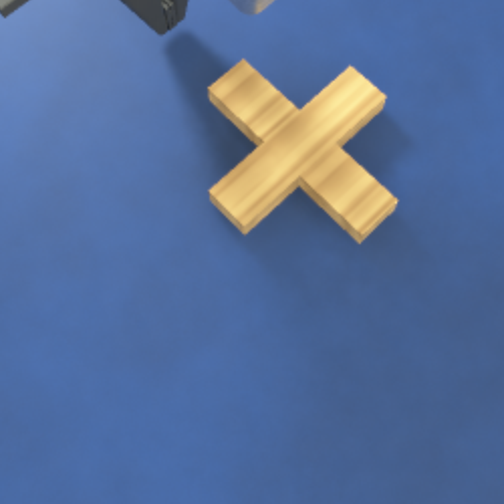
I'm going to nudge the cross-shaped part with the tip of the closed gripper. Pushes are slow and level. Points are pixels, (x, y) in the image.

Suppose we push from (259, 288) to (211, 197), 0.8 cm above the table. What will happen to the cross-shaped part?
It slides, and turns clockwise by about 25° (seen from above).
